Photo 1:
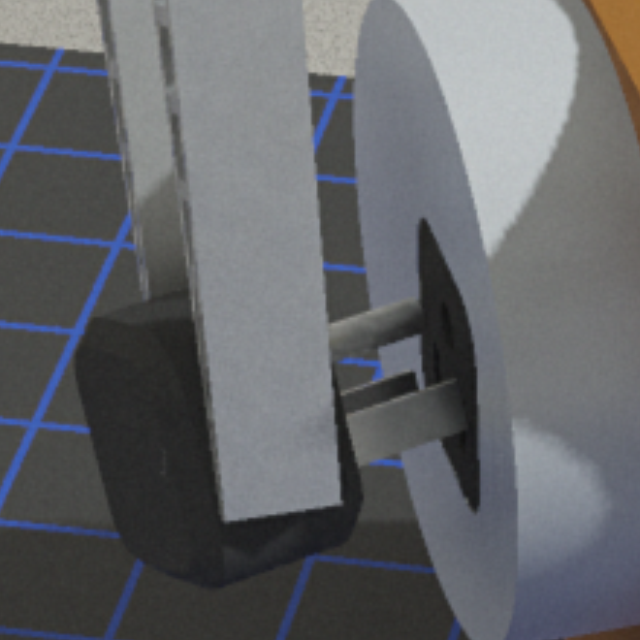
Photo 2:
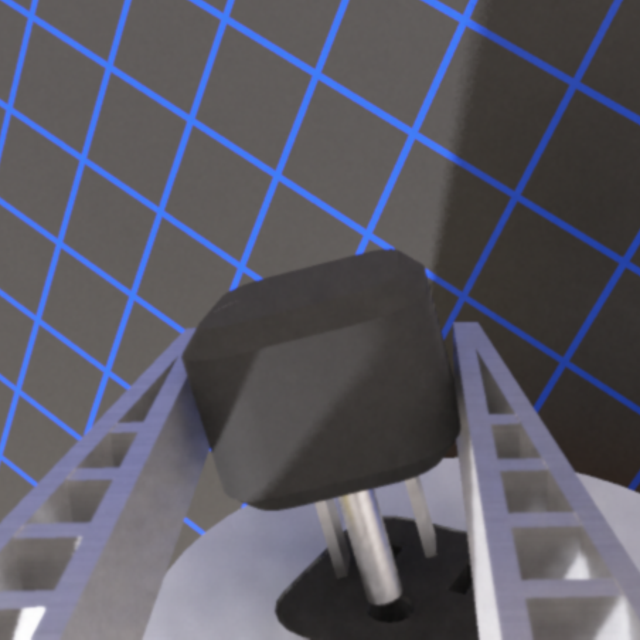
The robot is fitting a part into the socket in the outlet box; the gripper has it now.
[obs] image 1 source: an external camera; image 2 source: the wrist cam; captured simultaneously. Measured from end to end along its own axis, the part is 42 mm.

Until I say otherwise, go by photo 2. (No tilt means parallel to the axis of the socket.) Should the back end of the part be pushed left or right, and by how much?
Right, 14°
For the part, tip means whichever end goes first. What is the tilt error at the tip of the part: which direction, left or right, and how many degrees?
Right, 14°
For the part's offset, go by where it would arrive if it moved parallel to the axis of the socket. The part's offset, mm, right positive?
-3.0 mm
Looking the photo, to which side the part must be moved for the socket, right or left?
Right
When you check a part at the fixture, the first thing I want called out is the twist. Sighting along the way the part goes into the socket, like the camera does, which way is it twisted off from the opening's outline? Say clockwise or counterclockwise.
counterclockwise
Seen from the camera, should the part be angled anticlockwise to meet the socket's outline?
No
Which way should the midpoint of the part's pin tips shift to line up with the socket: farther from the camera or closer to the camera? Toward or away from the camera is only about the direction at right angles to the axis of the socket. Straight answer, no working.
farther
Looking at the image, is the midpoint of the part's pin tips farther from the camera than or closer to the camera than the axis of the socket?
closer
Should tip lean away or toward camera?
away
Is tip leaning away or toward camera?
toward
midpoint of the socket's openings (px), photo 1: (448, 365)
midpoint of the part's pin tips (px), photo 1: (431, 358)
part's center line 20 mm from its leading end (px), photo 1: (289, 406)
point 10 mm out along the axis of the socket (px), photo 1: (370, 378)
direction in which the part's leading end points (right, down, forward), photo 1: [0.85, -0.32, 0.42]
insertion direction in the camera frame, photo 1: [0.96, -0.18, 0.22]
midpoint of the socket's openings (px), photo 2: (409, 584)
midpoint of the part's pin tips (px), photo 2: (387, 576)
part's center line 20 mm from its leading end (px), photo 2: (348, 441)
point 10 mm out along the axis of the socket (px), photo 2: (408, 521)
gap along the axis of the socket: 2.6 mm
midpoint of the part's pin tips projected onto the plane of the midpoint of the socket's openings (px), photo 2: (387, 592)
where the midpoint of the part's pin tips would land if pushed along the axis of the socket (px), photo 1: (451, 355)
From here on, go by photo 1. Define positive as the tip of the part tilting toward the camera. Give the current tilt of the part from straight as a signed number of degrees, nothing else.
-13
